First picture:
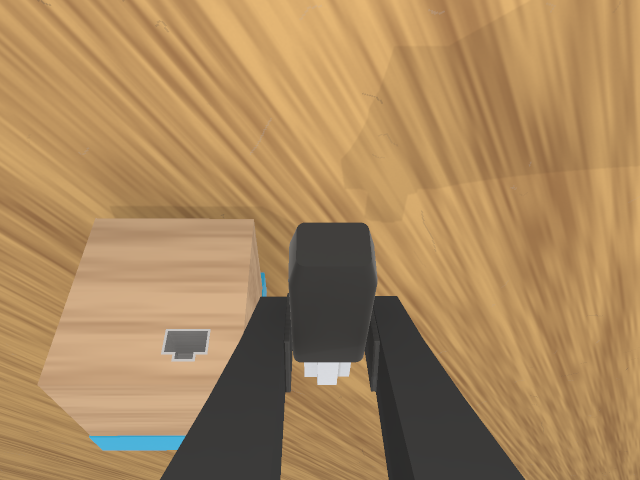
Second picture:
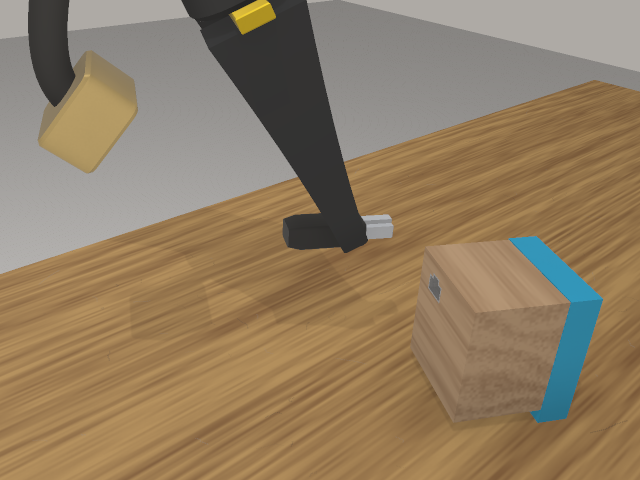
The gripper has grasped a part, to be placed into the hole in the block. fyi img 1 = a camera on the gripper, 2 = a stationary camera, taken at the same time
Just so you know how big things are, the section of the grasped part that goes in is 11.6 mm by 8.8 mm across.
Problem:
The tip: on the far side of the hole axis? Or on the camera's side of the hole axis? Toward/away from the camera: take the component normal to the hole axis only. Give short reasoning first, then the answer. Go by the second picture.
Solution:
The second picture: tip at (389, 226), hole at (434, 288)
The first picture: tip at (326, 365), hole at (186, 341)
Let g be the gap along the axis, d the offset away from the second picture's camera, and s the offset downward in the second picture
s ≈ -31.6 mm
In the second picture it looks 19.1 mm out along the axis: 0.92 g + 0.39 d + 0.02 s = 19.1
In the first picture it looks 30.7 mm across the axis (right is positive): 1.0 d - 0.09 s = 30.7
Solving: g = 9.6 mm, d = 27.9 mm
So: far side

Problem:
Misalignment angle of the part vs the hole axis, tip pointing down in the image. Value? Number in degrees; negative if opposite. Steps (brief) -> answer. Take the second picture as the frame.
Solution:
Tip at (389, 226)
50 mm back along its center line: (292, 232)
If it were straight, that would be at (292, 233)
The difference has a component of 0.8 px up in the image
At about 2.06 px/mm, that's 0.8 / 2.06 = 0.4 mm
Its tail end leans asin(0.4 / 50) = 0° that way
So: 0

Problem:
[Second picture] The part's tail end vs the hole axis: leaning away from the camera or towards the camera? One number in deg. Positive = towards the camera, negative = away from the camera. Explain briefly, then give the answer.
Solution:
If it were straight, the part would be seen about 70° from end-on
It's seen about 70° from end-on
Its tail end leans 70 - 70 = 0°
So: 0

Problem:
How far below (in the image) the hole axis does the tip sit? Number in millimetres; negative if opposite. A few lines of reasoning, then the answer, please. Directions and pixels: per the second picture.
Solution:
Tip at (389, 226), hole at (434, 288)
Gap along the axis ≈ 9.6 mm
Pushed straight in, it lands at (407, 225)
Its miss has a component of 65.1 px up in the image
Scale that way ≈ 2.06 px/mm
Offset = 65.1 / 2.06 = 31.6 mm
So: -31.6
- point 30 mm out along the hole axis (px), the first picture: (163, 284)
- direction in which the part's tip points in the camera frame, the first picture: [-0.01, 0.61, 0.79]
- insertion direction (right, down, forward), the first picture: [-0.02, 0.62, 0.78]
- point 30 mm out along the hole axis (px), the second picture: (373, 294)
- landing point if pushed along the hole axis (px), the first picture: (325, 379)
